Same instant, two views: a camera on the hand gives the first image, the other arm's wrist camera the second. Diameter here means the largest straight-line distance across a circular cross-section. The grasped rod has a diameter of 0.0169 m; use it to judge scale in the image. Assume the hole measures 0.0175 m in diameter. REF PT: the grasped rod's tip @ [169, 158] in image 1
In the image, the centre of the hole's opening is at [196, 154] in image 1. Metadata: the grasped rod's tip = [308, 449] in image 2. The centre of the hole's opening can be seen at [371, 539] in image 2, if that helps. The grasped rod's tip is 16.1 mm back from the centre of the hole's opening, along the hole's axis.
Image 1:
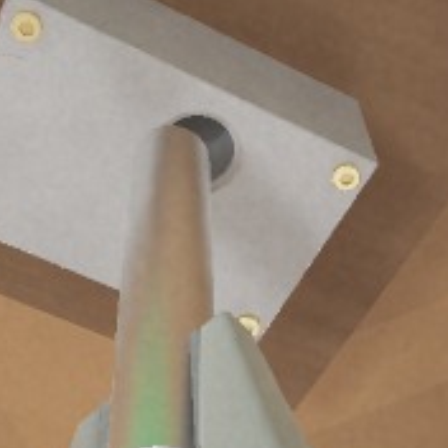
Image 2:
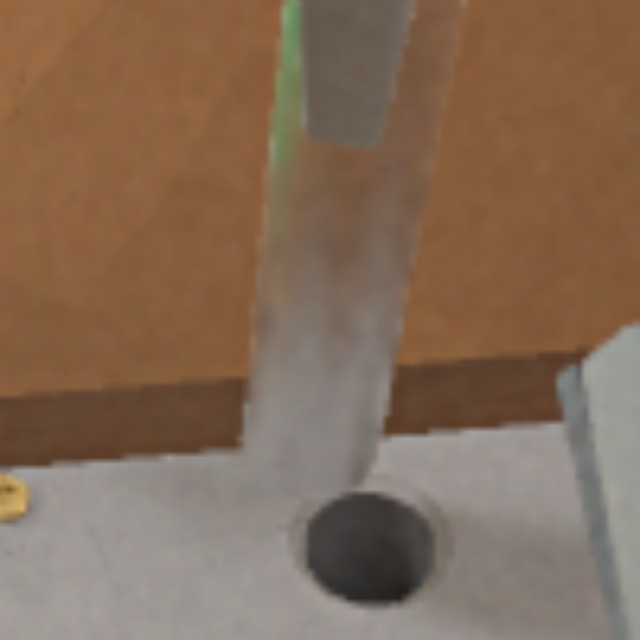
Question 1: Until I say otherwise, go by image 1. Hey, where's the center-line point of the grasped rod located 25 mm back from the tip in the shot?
[168, 219]

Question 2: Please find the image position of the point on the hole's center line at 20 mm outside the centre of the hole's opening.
[199, 196]

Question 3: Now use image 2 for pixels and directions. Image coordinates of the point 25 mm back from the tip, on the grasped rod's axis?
[326, 327]

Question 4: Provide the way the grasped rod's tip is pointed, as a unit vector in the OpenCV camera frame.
[-0.06, 0.48, 0.88]

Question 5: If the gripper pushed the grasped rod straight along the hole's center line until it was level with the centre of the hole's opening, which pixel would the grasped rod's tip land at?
[299, 522]

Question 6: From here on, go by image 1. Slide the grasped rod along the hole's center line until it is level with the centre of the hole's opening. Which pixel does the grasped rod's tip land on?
[169, 125]

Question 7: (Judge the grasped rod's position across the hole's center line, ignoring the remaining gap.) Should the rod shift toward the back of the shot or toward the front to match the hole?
Toward the back

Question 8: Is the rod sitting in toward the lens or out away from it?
in

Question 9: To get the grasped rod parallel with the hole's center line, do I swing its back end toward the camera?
Yes

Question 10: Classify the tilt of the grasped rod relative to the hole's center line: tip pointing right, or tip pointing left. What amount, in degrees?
1° right

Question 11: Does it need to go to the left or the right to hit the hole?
right

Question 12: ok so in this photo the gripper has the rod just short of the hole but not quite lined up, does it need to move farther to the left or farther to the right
farther to the right
